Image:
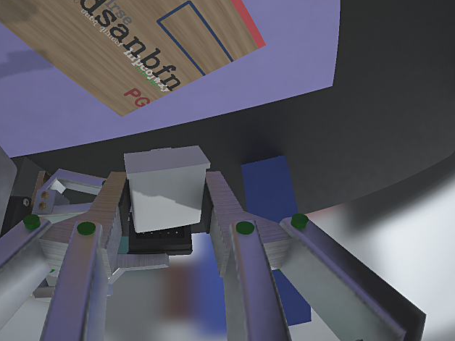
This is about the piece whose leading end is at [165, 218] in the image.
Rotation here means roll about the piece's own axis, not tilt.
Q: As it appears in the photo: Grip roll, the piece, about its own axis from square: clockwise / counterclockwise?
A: counterclockwise
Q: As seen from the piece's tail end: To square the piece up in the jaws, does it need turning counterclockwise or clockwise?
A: clockwise
